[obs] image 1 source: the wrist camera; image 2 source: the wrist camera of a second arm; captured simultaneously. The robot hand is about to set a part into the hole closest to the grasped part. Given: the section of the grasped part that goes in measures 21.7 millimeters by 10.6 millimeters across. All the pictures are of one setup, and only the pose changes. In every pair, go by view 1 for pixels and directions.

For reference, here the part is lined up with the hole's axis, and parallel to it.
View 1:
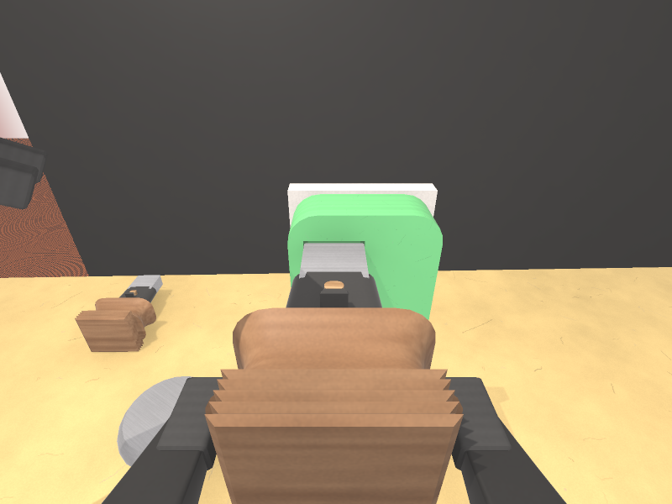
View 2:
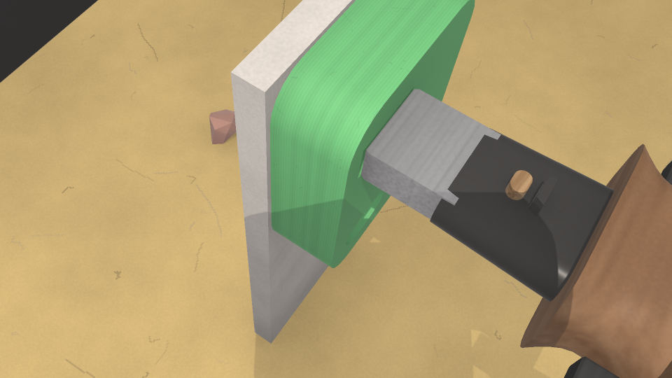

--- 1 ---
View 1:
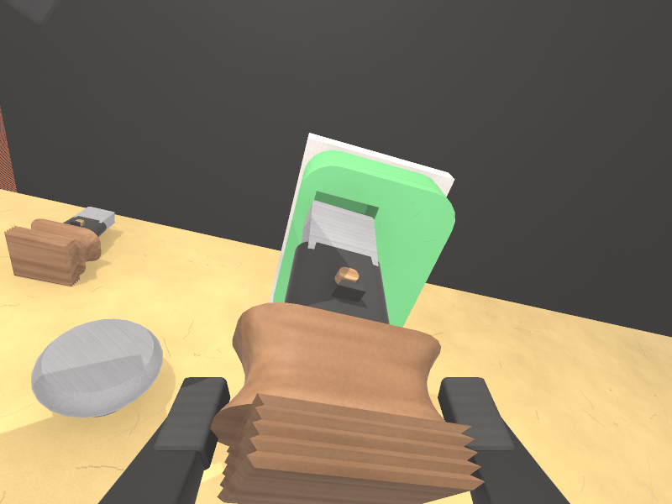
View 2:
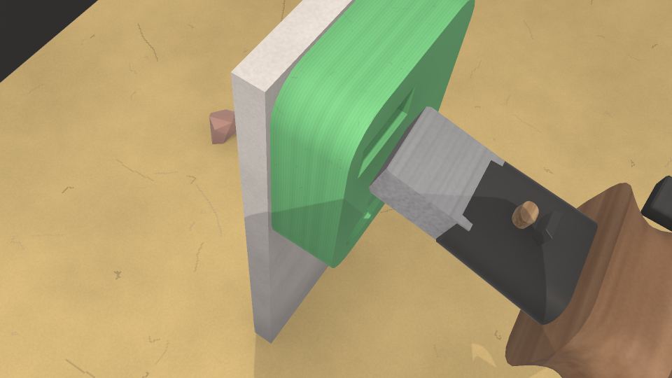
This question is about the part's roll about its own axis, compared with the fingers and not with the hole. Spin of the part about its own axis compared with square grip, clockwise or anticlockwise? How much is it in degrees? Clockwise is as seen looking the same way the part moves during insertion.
20.0° clockwise
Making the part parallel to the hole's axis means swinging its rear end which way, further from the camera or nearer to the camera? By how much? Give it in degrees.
15.7° nearer
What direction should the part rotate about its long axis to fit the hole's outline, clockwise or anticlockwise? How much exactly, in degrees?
4.5° anticlockwise
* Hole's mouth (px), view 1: (343, 214)

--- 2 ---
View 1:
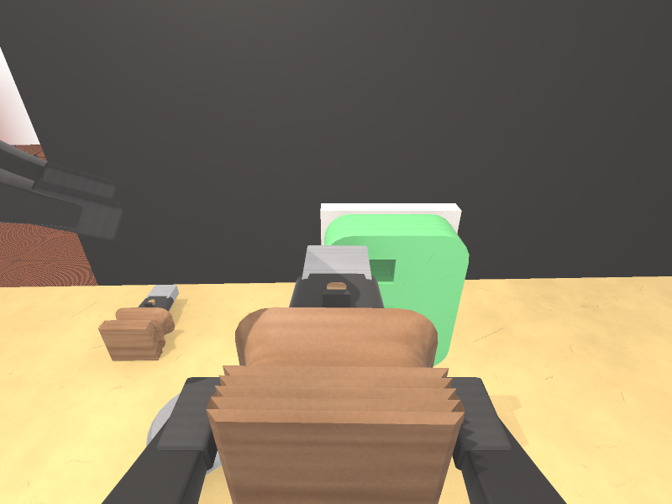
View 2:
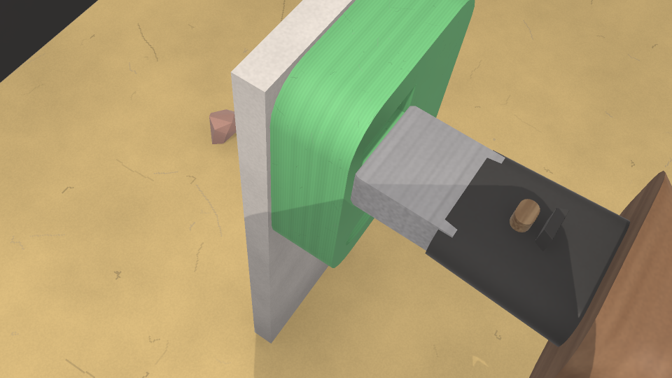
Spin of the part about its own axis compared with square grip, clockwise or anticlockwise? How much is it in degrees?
0.0°
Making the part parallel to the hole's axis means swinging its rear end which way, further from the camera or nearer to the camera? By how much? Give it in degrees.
0.2° further
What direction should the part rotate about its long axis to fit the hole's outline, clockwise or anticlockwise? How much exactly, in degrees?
0.0°
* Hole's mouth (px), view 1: (366, 271)

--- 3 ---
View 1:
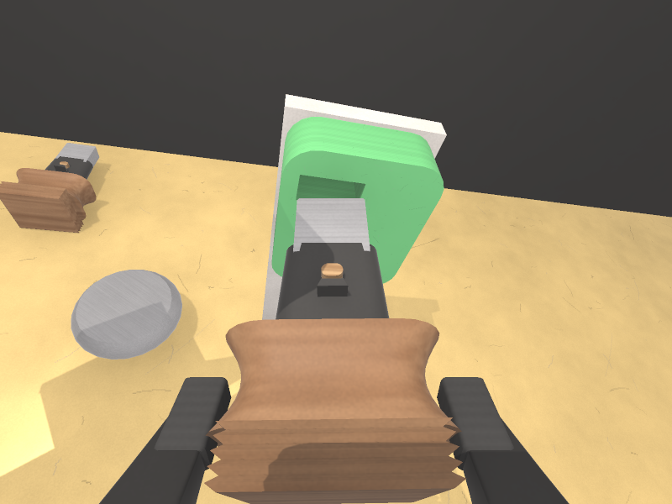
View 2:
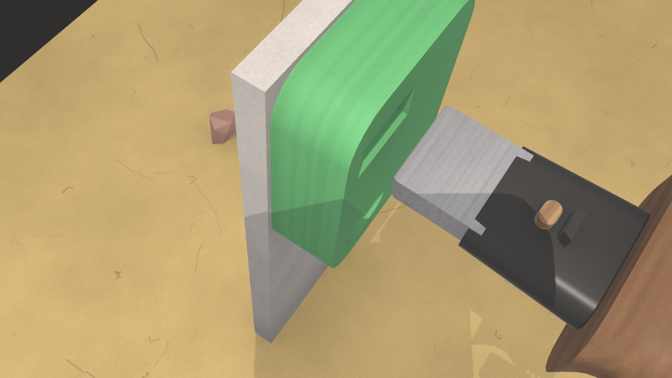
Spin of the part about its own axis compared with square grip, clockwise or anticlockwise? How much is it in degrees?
0.4° clockwise
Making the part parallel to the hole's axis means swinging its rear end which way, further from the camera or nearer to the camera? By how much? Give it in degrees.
0.5° nearer
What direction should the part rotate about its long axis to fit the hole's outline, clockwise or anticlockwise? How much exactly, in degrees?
11.5° clockwise
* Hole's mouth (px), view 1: (330, 192)

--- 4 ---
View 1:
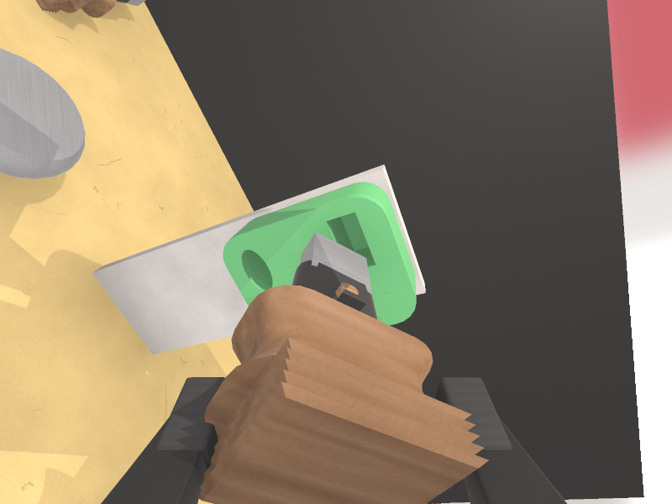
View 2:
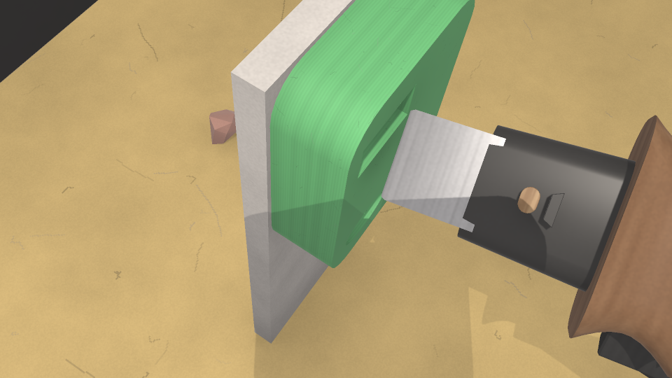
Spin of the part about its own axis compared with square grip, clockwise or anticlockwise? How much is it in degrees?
30.7° clockwise
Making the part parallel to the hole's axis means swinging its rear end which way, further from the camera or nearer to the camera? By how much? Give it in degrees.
0.7° nearer
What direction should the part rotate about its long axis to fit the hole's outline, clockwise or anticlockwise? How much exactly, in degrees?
36.7° clockwise
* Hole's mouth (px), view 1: (351, 243)

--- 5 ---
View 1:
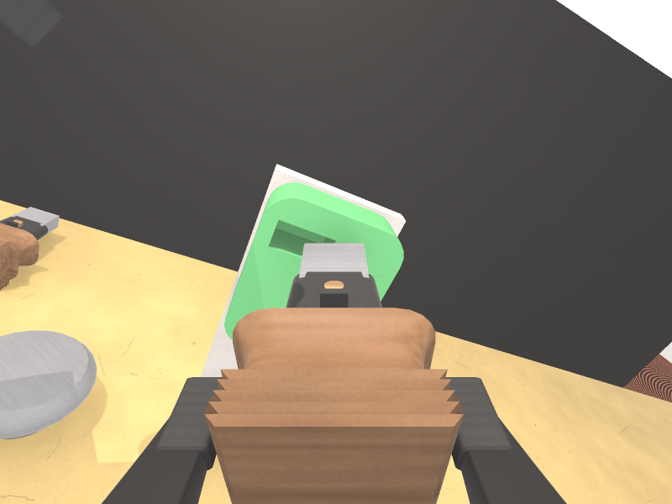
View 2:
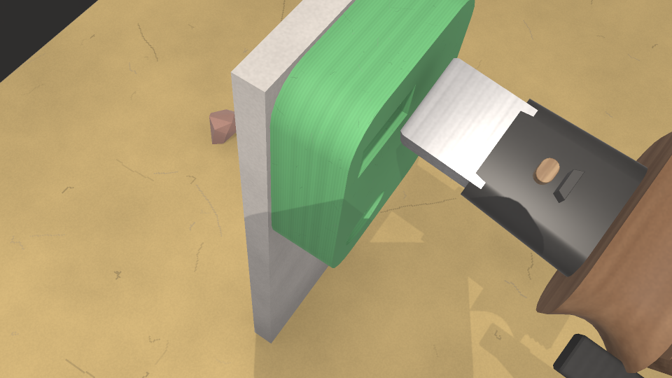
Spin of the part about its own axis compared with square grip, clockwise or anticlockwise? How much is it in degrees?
0.0°
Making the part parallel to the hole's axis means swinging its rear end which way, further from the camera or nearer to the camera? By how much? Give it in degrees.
3.7° nearer
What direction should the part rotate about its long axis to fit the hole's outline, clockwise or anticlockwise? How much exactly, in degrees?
23.6° clockwise
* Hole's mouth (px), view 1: (302, 243)
